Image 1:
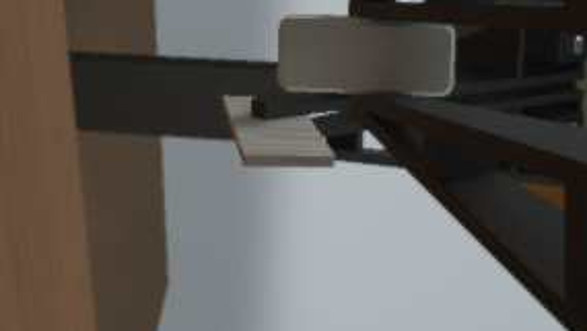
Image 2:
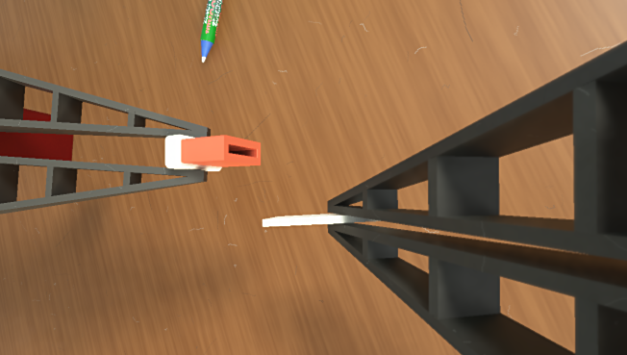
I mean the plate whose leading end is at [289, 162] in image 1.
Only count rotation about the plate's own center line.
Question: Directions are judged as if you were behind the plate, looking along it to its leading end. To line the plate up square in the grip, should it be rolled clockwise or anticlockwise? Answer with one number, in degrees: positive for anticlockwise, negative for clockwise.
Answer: 0
